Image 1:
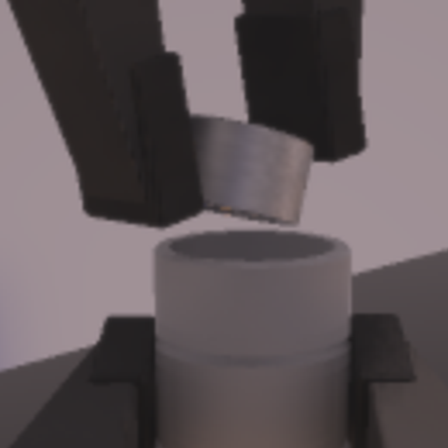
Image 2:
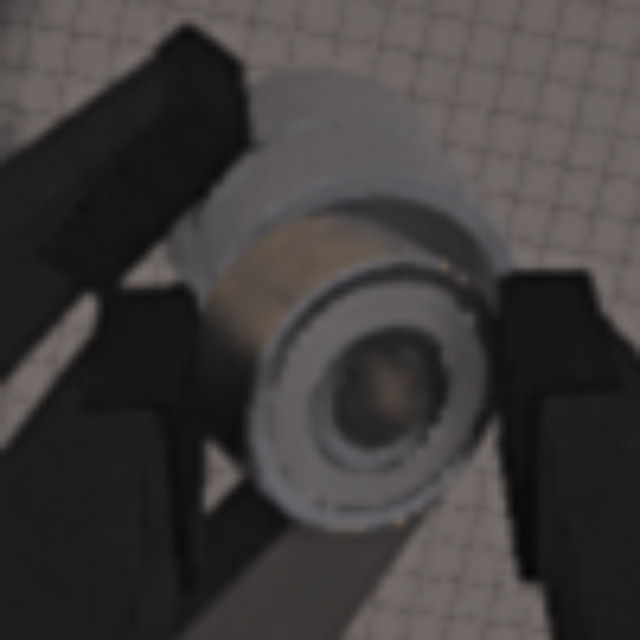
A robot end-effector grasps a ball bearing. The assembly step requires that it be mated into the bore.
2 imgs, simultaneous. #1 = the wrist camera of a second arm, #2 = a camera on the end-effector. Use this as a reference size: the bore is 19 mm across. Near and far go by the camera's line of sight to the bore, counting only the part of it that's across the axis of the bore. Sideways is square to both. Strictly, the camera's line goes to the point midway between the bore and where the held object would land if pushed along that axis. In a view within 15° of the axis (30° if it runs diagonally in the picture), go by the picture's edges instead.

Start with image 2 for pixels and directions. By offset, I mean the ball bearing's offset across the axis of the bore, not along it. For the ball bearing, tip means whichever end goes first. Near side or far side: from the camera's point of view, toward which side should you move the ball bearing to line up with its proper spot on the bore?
Far side
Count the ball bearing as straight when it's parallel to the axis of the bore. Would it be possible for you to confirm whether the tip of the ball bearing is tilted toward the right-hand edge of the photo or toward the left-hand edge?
It is tilted toward the left-hand edge.
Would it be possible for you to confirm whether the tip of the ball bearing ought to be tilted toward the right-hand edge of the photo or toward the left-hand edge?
It ought to be tilted toward the right-hand edge.
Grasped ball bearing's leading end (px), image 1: (216, 208)
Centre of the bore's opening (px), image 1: (252, 245)
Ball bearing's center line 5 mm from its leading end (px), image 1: (225, 165)
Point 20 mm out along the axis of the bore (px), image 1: (253, 68)
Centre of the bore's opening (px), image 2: (368, 326)
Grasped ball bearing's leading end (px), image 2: (314, 348)
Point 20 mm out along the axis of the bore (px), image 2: (438, 460)
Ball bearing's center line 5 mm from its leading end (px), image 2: (350, 375)
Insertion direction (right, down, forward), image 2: [-0.20, -0.42, 0.88]
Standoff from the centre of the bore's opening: 4.5 mm
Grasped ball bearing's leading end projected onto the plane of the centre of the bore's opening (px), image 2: (301, 320)
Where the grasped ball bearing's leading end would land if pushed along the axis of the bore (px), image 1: (216, 249)
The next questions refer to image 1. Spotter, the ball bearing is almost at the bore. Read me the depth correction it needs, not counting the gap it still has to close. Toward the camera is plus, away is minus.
-2.4 mm
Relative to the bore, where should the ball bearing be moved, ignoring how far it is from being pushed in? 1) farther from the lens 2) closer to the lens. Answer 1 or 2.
1
